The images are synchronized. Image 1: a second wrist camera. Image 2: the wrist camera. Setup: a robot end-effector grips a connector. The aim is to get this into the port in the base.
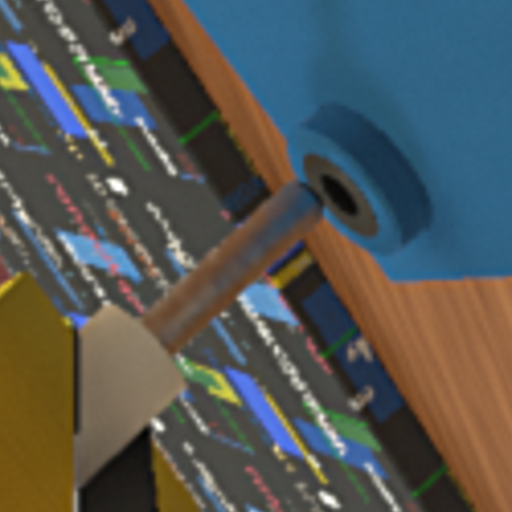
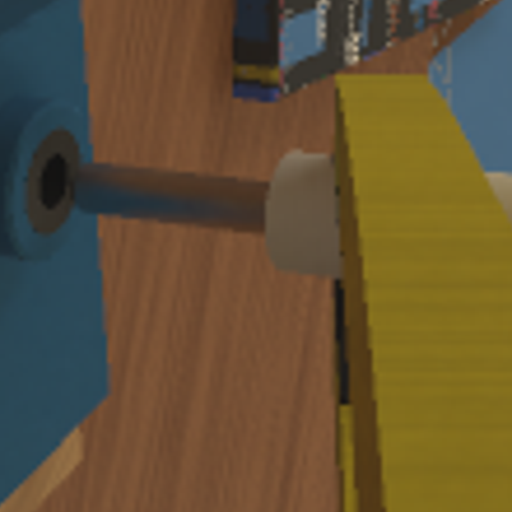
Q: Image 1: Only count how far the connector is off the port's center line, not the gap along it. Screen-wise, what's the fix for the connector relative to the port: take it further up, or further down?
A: Take it further down on the screen.

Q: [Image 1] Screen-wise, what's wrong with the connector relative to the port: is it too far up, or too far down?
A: It's too far up on the screen.

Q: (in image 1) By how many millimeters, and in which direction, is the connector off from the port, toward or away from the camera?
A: 1.7 mm away from the camera

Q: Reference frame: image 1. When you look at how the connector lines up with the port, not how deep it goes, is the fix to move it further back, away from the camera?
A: No

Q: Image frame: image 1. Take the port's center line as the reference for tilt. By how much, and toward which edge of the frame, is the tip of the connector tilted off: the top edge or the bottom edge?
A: 3° toward the top edge
